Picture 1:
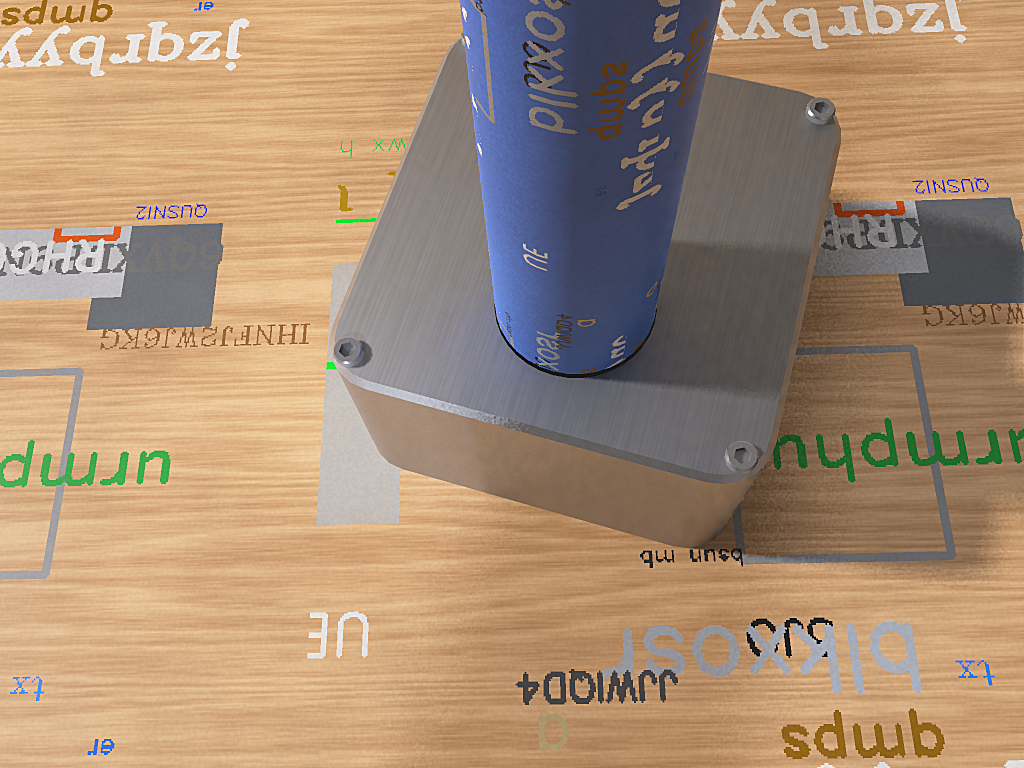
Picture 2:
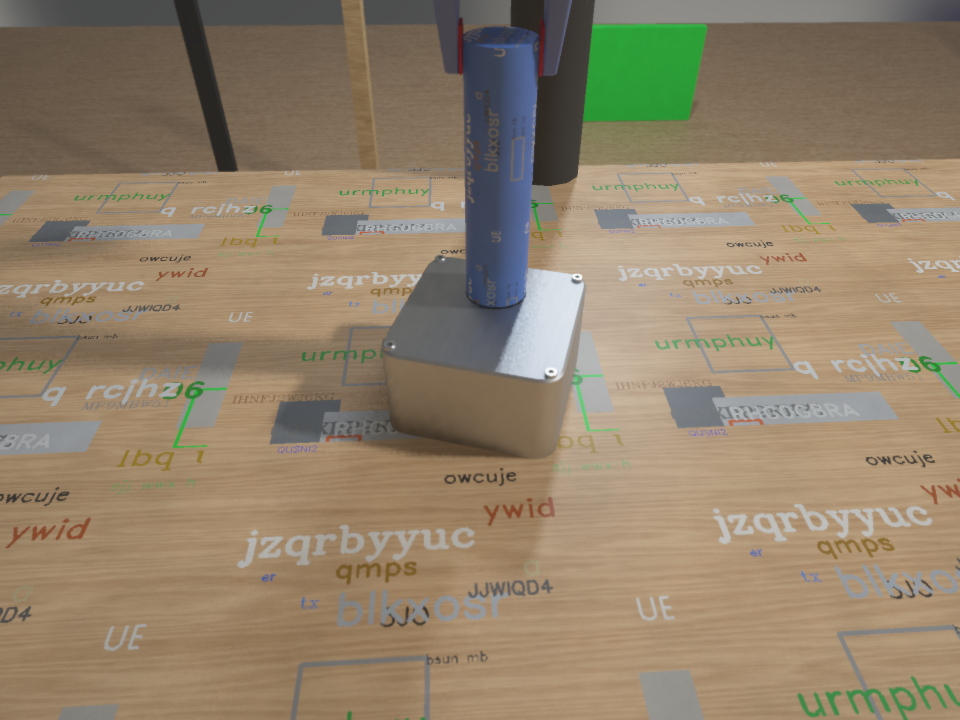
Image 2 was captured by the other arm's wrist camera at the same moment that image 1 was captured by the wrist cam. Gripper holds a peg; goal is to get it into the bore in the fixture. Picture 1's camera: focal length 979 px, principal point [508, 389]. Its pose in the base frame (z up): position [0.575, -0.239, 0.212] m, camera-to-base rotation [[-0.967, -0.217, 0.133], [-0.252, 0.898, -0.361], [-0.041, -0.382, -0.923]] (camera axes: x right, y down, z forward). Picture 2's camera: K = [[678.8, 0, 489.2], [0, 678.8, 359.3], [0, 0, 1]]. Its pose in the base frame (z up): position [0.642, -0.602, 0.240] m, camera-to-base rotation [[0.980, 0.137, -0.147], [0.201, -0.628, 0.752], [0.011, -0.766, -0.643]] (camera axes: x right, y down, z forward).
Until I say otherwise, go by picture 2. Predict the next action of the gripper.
It's lined up and straight, so guide it straight in.

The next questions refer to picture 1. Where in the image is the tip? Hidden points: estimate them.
[575, 300]

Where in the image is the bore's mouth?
[575, 303]

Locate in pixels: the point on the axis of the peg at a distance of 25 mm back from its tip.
[578, 228]

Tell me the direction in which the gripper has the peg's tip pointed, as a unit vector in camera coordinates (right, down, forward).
[0.04, 0.38, 0.92]

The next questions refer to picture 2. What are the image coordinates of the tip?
[496, 289]

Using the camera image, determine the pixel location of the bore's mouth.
[496, 291]

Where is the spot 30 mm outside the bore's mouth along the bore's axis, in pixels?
[497, 239]

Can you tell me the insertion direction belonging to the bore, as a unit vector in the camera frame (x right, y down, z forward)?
[-0.01, 0.77, 0.64]

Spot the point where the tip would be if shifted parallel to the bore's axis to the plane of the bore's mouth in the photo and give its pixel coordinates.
[496, 291]

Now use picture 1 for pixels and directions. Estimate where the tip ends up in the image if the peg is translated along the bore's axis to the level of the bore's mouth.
[575, 303]
